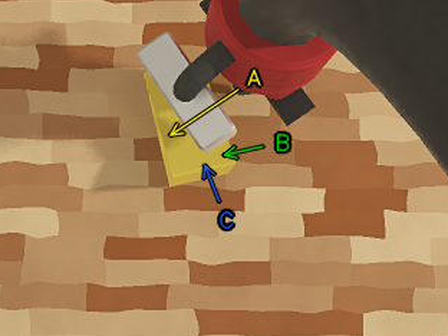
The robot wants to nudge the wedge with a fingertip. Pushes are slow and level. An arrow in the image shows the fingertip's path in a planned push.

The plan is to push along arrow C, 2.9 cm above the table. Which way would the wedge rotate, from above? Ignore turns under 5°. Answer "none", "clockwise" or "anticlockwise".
none
